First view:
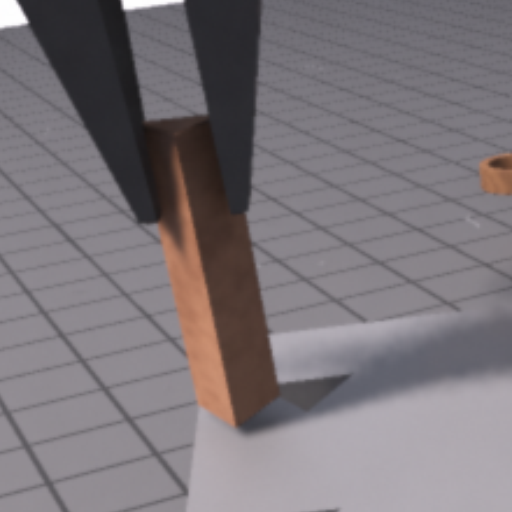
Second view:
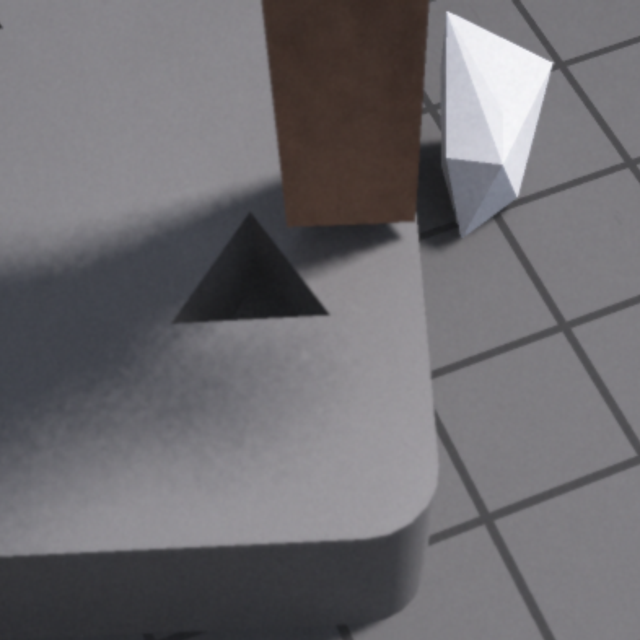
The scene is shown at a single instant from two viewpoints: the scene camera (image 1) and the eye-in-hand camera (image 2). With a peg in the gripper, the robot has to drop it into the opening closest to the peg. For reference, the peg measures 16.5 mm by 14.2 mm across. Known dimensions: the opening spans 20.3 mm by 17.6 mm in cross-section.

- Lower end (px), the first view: [238, 410]
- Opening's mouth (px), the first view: [306, 390]
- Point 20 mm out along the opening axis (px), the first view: [289, 295]
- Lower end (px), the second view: [350, 198]
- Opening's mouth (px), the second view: [250, 282]
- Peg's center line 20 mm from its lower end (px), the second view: [346, 59]
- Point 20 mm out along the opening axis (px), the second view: [227, 156]
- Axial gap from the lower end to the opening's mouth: 1.9 mm
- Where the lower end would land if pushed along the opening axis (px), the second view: [350, 208]
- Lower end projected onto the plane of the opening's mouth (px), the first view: [240, 419]
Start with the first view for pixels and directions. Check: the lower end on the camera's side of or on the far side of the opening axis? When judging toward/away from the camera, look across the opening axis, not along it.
Camera's side
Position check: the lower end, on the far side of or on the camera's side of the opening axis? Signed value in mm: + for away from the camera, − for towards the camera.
-10.2
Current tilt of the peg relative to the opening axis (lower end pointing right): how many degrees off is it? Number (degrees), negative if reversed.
0
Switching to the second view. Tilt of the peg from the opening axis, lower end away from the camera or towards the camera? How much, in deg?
0°
